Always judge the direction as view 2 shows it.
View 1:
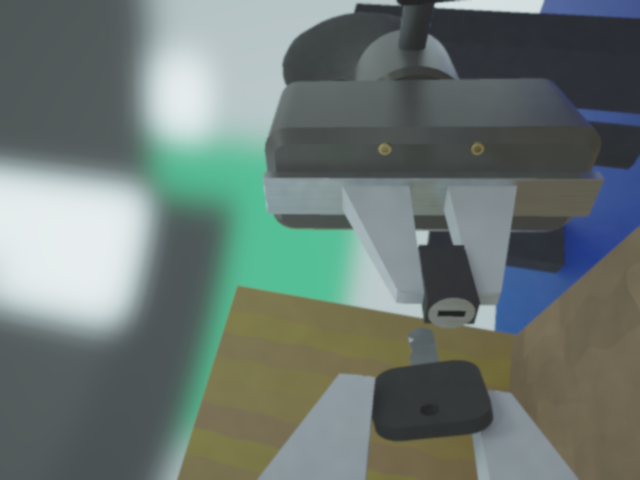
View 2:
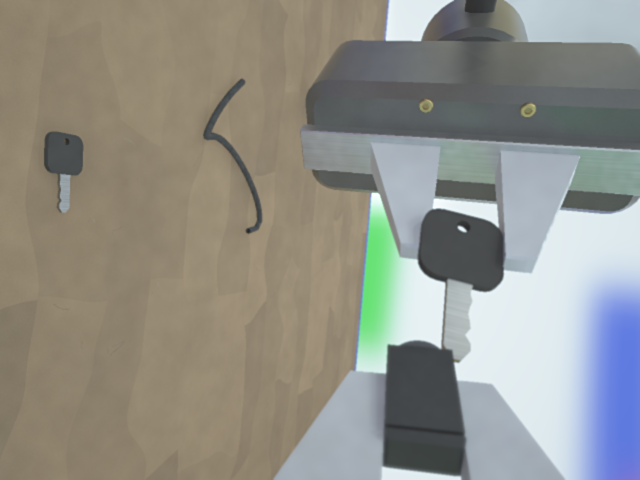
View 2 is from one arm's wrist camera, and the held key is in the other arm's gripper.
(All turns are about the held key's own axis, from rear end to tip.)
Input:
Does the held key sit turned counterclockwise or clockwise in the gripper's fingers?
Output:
clockwise
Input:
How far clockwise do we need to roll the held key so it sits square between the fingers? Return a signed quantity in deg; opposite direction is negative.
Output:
-14.7
